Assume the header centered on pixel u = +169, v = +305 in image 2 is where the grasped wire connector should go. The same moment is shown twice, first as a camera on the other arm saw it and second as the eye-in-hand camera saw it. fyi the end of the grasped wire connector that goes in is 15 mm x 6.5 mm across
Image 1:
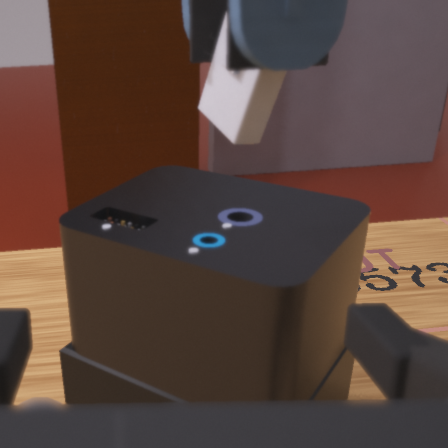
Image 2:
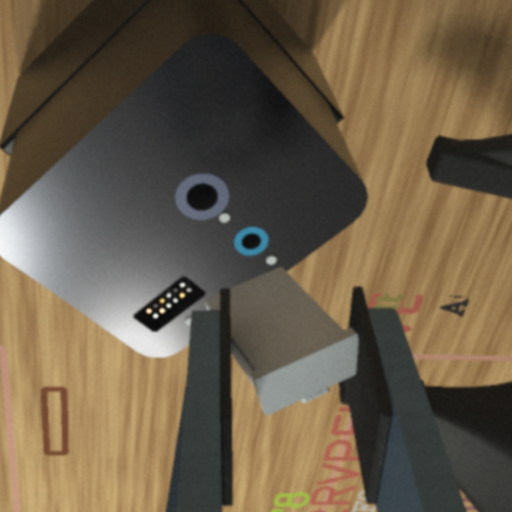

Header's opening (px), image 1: (123, 218)
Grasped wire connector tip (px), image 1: (227, 125)
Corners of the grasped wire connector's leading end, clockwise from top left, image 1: (196, 108), (222, 108), (260, 144), (233, 145)
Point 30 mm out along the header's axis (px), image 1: (117, 88)
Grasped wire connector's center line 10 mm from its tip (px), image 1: (243, 79)
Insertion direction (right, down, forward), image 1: [0.03, 0.88, 0.48]
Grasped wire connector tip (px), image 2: (247, 297)
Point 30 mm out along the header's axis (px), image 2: (175, 408)
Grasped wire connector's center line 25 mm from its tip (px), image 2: (307, 370)
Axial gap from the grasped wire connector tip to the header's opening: 23.6 mm
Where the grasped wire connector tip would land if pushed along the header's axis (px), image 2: (233, 222)
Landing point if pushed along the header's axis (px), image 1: (223, 230)

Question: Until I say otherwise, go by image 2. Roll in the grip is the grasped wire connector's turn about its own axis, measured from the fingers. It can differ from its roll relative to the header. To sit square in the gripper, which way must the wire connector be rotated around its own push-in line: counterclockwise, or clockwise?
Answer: It must be rotated clockwise, by 15 degrees.

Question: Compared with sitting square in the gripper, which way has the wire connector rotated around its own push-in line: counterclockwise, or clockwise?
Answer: It has rotated counterclockwise, by 15 degrees.

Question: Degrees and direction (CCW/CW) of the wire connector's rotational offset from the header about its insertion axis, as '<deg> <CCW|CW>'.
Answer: 28 CW

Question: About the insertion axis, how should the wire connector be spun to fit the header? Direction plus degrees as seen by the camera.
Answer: CCW 28°

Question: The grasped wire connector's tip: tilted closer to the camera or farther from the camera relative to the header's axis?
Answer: Farther

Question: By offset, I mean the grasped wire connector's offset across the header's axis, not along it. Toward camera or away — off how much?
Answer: 19.1 mm toward the camera.

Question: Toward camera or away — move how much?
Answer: 19.1 mm away from the camera.

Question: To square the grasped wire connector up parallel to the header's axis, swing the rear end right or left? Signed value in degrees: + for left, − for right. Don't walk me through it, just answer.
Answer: 15

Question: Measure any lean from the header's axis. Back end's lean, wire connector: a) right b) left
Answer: a

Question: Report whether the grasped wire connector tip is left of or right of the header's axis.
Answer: Right

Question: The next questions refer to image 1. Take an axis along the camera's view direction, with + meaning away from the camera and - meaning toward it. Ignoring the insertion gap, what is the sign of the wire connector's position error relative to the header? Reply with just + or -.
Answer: -
